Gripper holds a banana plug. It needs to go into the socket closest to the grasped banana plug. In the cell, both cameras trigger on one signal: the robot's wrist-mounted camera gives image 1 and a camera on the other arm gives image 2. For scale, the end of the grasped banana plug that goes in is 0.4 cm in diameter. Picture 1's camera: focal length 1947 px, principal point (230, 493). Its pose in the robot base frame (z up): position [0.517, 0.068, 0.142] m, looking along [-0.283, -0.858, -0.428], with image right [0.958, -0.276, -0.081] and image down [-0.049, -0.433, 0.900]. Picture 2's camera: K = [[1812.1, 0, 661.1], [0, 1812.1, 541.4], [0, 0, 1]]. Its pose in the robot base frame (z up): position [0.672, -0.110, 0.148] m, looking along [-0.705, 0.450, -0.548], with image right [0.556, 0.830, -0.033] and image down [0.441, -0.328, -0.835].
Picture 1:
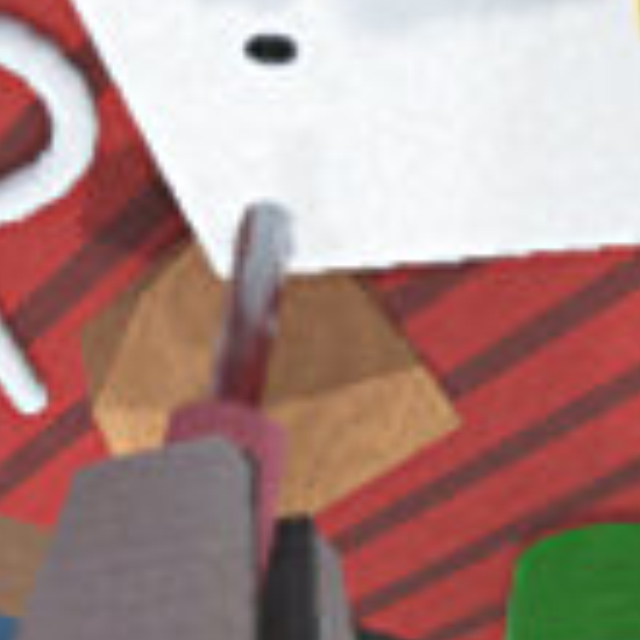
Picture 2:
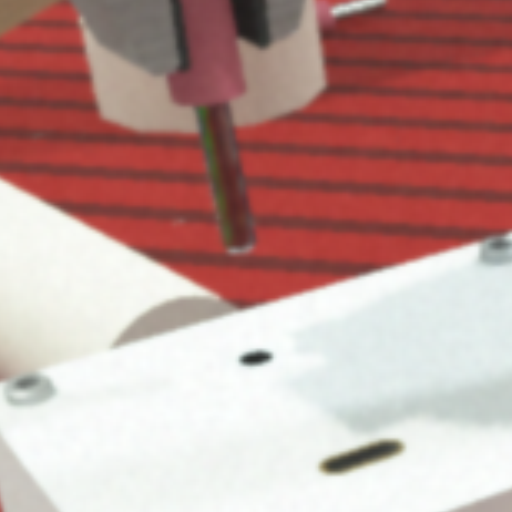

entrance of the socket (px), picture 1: (271, 49)
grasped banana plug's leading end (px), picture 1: (270, 209)
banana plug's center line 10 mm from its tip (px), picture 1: (247, 329)
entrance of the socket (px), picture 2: (255, 358)
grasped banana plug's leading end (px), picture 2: (240, 248)
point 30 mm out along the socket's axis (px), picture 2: (214, 120)
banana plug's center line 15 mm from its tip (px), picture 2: (214, 122)
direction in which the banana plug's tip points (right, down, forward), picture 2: [0.08, 0.87, 0.48]
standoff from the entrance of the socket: 14.7 mm
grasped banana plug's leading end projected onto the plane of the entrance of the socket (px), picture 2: (260, 361)
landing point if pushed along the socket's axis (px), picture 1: (284, 46)
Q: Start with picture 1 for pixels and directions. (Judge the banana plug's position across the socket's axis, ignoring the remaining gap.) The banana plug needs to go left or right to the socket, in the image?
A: Left
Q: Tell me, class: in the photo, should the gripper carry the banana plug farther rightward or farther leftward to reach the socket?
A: It should carry it farther leftward.
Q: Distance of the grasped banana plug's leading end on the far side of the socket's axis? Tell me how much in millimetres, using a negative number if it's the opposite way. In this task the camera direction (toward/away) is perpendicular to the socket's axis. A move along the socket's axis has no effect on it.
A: -0.5
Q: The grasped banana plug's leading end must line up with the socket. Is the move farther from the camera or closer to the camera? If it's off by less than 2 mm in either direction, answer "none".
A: none
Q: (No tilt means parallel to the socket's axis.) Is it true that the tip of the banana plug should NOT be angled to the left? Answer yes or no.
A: no
